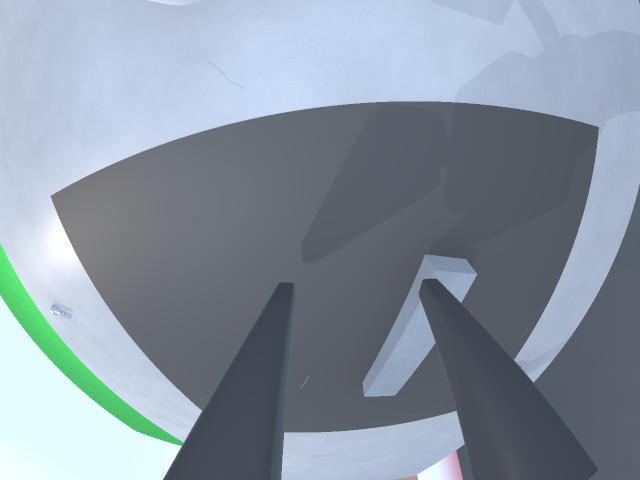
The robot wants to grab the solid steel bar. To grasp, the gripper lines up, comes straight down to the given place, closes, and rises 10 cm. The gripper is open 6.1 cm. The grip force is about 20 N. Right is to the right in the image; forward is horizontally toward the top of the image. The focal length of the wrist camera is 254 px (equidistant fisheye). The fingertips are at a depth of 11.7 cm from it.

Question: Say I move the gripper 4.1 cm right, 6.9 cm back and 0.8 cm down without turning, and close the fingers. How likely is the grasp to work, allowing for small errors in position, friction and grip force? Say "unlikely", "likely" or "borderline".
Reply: likely

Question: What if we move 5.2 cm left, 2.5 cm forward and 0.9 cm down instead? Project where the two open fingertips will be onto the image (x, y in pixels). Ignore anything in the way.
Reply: (189, 234) and (313, 232)

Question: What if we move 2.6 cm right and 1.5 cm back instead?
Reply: (348, 312) and (455, 304)

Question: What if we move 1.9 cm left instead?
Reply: (256, 289) and (384, 288)

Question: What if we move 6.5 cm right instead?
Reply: (426, 288) and (515, 279)

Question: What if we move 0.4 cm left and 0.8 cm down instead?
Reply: (287, 280) and (408, 277)
